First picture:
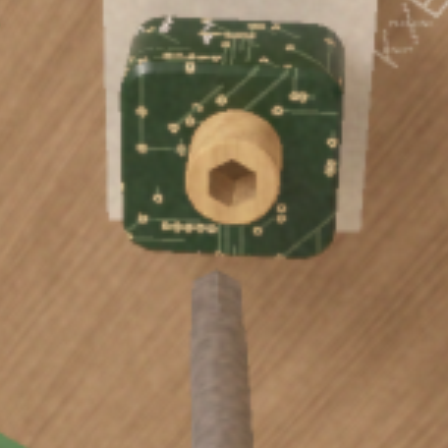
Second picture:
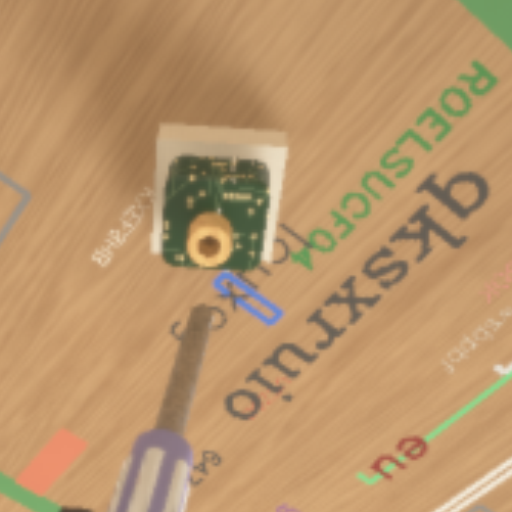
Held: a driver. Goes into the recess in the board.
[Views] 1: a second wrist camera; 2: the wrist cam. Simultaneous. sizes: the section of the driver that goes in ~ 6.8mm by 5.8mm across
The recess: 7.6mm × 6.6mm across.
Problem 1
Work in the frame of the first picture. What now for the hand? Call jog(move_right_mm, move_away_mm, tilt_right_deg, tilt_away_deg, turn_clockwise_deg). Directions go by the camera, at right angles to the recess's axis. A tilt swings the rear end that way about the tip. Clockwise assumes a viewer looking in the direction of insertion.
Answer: jog(0.3, 2.9, -5, 0, -2)
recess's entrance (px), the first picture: (232,184)
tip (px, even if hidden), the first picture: (215,291)
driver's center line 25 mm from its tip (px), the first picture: (221,409)
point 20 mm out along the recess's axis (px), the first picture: (222,258)
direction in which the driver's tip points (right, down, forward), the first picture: [-0.03, -0.65, 0.76]
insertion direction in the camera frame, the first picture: [0.06, -0.64, 0.76]
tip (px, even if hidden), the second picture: (202,313)
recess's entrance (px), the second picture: (208,246)
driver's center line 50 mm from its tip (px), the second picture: (170,427)
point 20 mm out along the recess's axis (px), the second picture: (205,280)
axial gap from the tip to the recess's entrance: 33.0 mm
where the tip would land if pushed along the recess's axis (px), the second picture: (208,255)
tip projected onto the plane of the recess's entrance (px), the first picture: (232,165)
